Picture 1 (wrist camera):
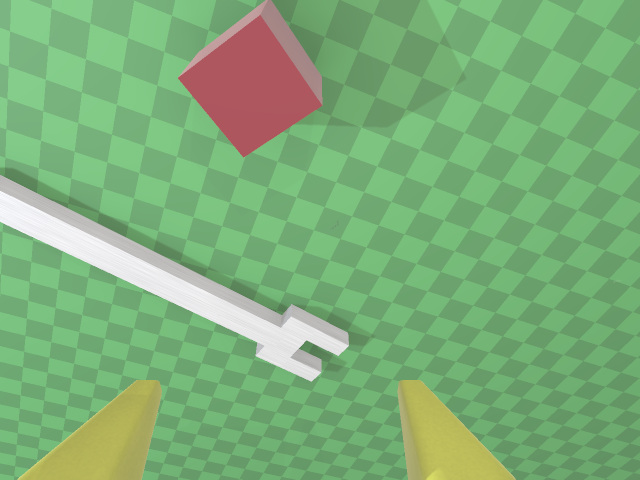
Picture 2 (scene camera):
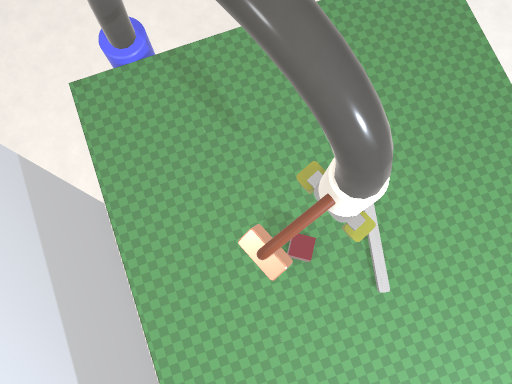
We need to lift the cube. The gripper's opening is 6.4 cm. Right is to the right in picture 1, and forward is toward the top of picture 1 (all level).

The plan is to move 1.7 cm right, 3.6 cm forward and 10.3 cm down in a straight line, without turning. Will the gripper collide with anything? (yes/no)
yes
